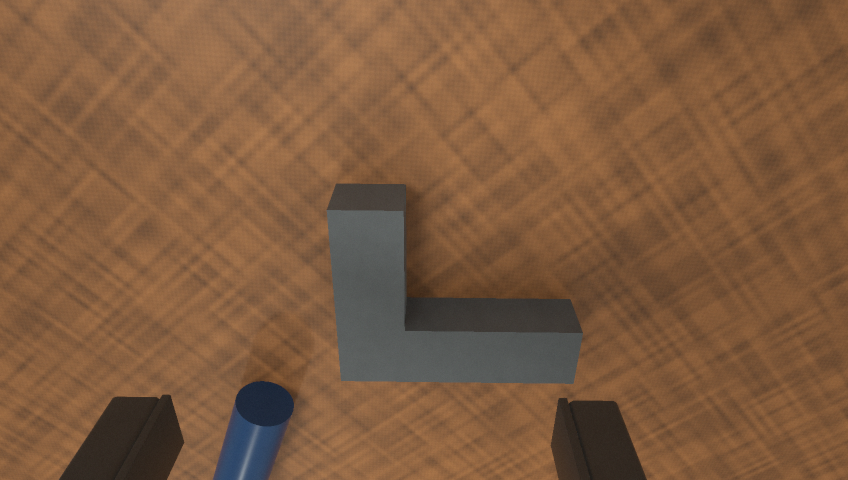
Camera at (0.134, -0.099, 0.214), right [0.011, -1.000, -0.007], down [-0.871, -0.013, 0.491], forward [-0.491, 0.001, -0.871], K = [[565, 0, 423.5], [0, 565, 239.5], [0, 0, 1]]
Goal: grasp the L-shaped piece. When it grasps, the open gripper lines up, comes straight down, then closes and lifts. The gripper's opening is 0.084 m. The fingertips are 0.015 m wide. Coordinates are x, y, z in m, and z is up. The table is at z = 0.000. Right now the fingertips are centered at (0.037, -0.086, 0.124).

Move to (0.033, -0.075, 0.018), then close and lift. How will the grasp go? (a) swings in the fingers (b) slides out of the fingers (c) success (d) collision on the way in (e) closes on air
c

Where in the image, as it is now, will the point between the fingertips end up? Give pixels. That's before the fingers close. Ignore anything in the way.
(362, 218)
